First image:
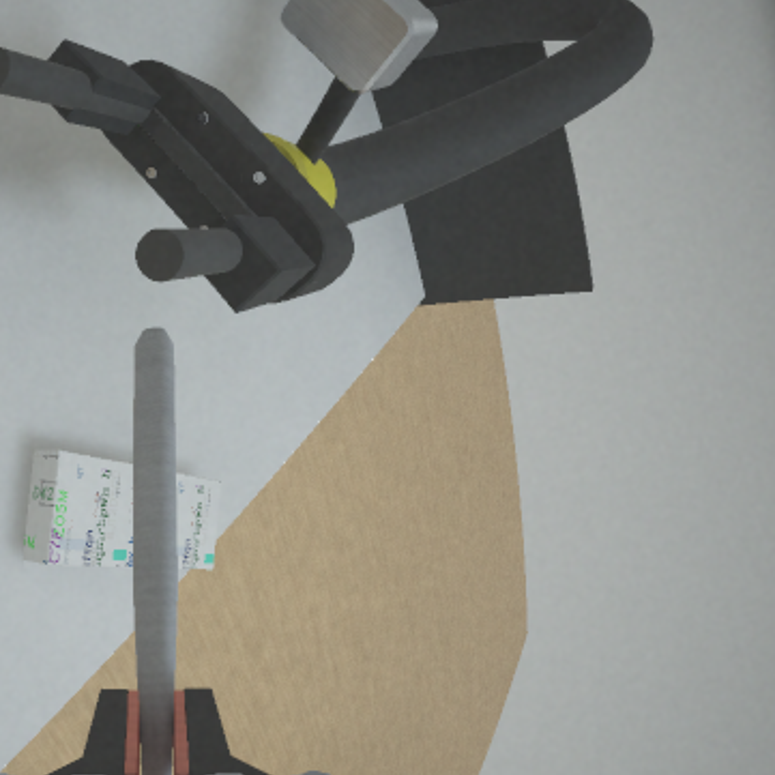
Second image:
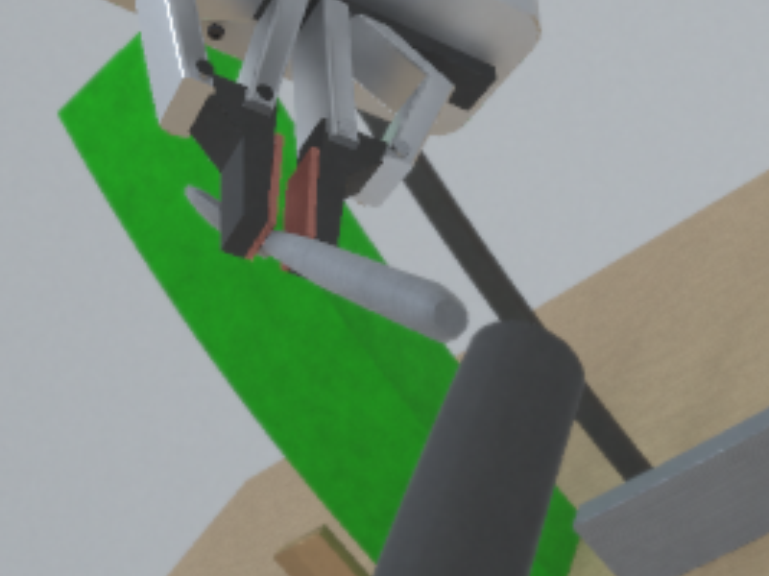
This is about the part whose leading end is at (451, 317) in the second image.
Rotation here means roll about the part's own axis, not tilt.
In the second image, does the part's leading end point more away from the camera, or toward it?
Toward
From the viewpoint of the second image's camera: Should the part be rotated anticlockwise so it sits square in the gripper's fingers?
Yes
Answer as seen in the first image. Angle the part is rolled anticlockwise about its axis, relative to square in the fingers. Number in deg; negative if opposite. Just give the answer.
21
